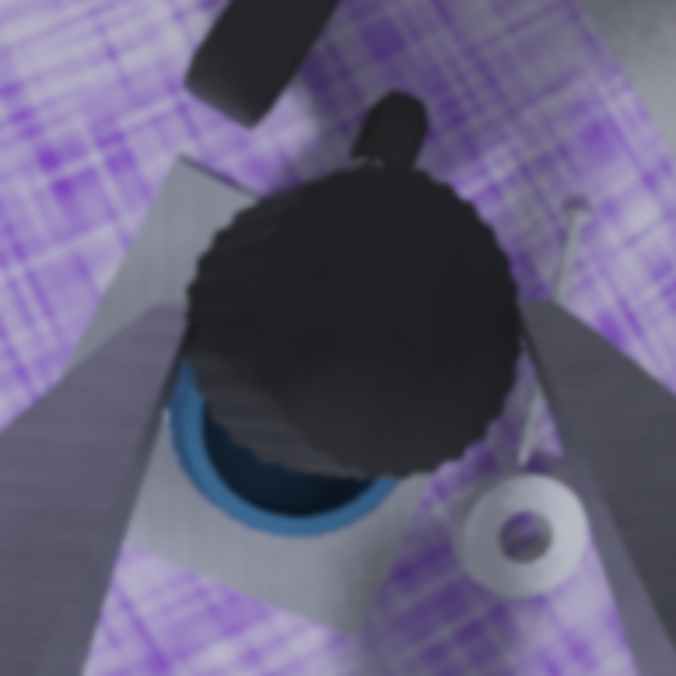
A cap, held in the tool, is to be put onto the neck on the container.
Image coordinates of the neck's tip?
[300, 424]

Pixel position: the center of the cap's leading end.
[317, 329]

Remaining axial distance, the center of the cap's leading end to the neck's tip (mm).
Hard to tell from nearly end-on: roughly 5 to 25 mm. A side view would settle it.

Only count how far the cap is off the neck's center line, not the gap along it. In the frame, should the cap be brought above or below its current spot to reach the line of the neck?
Below

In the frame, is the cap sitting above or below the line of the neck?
Above

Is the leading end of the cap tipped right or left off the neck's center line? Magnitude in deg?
left, 21 degrees

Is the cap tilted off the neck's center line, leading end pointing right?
no

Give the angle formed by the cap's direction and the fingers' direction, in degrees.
43 degrees

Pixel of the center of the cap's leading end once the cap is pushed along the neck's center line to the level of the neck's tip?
[304, 331]

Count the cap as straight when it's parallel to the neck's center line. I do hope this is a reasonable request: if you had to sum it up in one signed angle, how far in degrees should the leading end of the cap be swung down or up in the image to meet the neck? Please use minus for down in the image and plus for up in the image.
+3°

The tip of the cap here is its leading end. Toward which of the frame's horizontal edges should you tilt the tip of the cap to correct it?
Toward the top edge
